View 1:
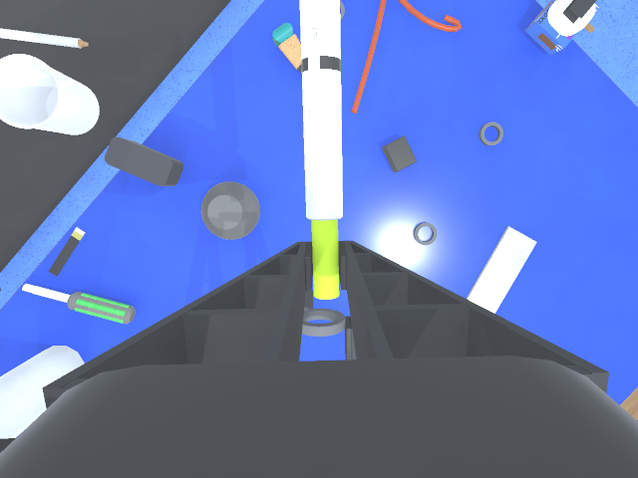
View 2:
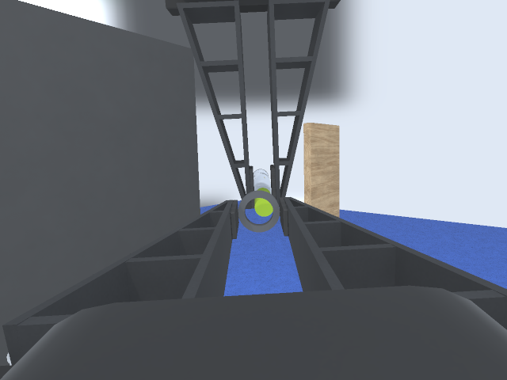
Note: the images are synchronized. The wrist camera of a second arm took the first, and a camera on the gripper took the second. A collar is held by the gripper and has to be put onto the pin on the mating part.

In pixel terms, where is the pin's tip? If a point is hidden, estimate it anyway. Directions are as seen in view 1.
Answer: (326, 295)

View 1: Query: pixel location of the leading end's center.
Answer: (319, 316)

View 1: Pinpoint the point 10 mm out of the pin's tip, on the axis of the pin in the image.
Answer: (326, 316)

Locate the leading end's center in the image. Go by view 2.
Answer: (259, 210)

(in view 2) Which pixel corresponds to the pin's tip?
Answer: (264, 207)

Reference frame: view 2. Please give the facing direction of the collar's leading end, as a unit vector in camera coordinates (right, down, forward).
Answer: [0.00, -0.14, 0.99]

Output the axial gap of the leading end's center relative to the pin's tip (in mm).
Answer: 9.9 mm

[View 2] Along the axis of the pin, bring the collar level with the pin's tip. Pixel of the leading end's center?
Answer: (258, 206)

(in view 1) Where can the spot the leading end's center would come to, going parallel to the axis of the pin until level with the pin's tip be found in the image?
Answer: (319, 295)

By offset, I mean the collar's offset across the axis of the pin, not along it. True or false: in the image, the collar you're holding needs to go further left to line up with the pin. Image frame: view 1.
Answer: False

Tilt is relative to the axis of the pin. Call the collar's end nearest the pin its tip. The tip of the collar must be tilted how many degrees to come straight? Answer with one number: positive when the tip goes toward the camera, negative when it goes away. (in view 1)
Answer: +2°

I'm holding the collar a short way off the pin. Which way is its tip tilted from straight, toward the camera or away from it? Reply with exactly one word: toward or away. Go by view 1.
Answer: away

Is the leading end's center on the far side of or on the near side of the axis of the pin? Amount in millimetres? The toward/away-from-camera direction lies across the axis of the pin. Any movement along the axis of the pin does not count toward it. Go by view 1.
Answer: Near side, 0.8 mm
